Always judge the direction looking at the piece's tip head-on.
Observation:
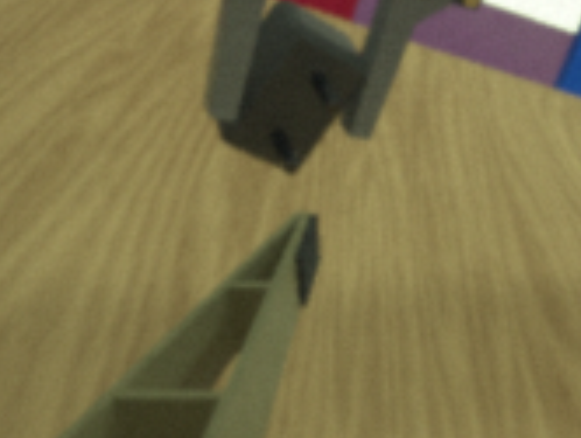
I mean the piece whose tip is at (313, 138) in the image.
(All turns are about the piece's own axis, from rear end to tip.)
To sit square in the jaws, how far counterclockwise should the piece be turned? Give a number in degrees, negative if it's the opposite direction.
17
